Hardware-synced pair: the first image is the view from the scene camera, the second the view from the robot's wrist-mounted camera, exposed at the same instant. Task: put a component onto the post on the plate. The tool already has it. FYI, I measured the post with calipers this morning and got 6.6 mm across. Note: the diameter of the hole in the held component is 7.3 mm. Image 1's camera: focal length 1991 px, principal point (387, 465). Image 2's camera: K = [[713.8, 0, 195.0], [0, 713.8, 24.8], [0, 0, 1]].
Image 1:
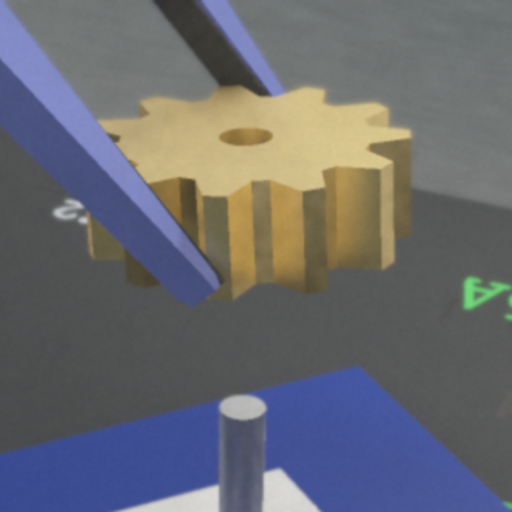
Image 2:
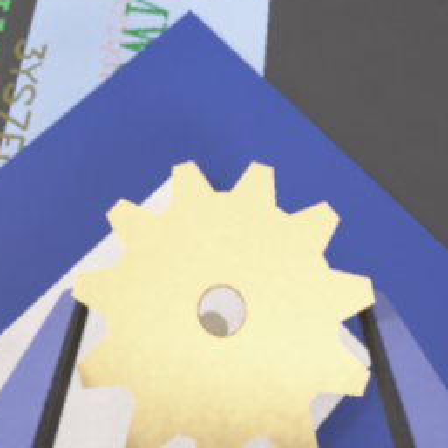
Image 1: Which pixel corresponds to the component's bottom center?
(250, 234)

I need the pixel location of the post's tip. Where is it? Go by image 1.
(242, 407)

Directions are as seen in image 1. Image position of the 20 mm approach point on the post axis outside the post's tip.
(245, 284)

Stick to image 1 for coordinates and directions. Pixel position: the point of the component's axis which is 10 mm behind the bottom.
(247, 165)

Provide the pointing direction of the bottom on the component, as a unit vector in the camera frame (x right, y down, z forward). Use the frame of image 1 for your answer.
[0.01, 0.88, 0.48]

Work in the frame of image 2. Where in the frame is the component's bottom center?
(221, 311)

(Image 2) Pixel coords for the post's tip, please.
(211, 329)

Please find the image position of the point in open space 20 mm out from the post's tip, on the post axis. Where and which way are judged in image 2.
(217, 320)

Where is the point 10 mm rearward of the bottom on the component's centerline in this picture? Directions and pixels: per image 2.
(221, 310)

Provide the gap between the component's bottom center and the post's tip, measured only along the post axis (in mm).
28

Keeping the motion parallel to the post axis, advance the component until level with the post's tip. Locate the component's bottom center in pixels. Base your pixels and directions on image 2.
(213, 325)

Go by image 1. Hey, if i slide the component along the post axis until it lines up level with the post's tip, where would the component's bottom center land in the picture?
(247, 409)

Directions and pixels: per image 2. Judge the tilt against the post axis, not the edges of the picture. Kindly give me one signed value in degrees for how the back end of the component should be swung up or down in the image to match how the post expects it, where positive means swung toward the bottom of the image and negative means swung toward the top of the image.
-5°

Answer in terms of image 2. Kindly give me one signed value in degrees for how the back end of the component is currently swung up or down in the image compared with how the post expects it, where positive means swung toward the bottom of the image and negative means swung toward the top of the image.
+5°

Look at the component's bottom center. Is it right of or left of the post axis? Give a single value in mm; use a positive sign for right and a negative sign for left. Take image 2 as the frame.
0

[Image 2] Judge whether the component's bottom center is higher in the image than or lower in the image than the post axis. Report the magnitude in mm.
1 mm higher

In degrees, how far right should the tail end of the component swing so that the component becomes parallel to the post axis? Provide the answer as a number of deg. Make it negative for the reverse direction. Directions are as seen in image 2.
4

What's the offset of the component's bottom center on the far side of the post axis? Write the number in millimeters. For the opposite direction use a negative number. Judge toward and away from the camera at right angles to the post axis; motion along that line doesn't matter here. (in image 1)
-1
